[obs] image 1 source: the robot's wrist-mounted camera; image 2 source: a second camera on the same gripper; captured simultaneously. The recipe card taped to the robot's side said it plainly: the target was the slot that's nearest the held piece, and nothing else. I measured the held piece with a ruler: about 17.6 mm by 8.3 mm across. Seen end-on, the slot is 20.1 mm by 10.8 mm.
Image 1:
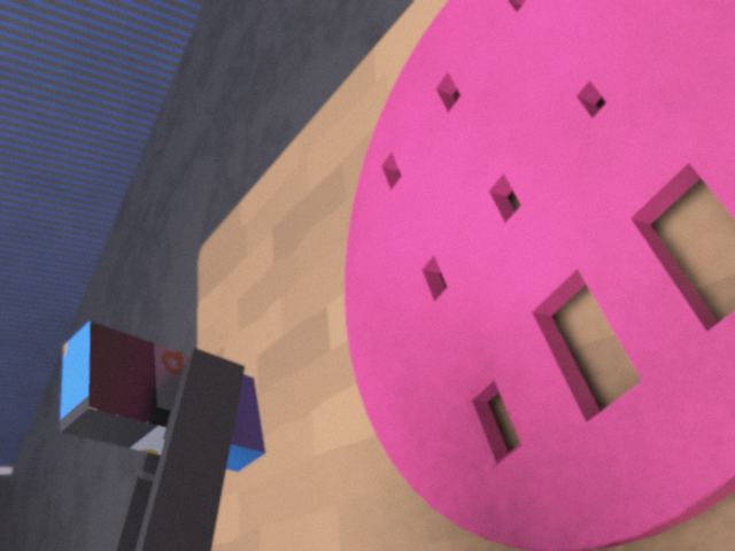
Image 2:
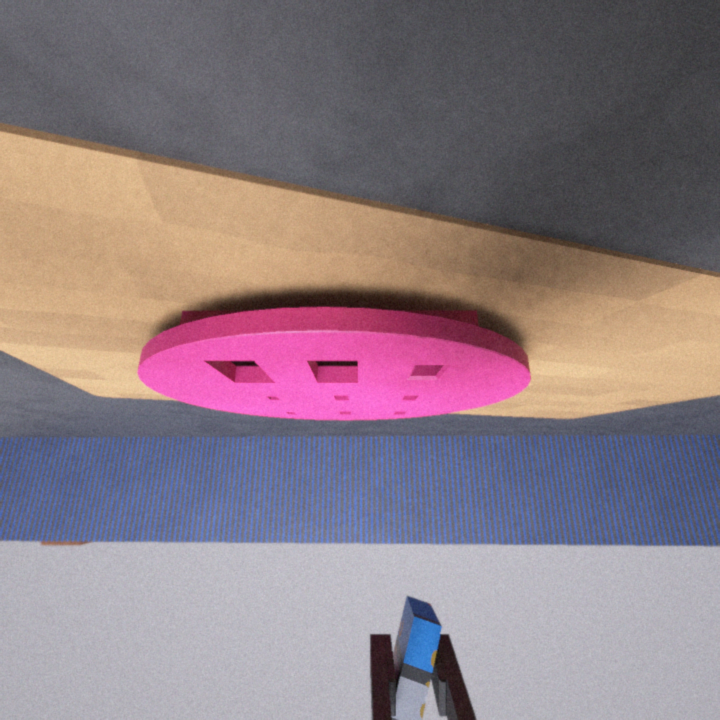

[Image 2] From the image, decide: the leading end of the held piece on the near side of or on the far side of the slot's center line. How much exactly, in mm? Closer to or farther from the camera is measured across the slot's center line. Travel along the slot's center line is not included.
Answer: near side, 11 mm
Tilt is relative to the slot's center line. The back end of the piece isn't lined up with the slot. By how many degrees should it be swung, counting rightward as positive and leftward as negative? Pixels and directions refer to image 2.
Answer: +17°
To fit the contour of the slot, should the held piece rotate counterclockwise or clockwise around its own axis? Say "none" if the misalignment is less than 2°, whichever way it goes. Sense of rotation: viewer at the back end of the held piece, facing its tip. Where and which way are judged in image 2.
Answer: none
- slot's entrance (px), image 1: [491, 420]
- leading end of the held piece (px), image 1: [246, 423]
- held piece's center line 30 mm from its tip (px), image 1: [116, 386]
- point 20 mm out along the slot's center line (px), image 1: [435, 416]
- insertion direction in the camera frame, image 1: [0.83, 0.17, 0.53]
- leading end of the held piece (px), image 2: [423, 609]
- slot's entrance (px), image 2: [427, 373]
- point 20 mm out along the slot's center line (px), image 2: [430, 422]
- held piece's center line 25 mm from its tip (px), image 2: [401, 703]
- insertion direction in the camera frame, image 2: [0.00, -0.96, 0.29]
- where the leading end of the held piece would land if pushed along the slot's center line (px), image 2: [412, 366]
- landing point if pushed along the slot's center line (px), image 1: [522, 439]
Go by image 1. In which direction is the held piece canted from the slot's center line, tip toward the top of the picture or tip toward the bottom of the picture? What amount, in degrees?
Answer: down, 10°
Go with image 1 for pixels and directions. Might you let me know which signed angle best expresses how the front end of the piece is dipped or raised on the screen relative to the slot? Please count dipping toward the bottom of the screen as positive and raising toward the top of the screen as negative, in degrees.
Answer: +10°
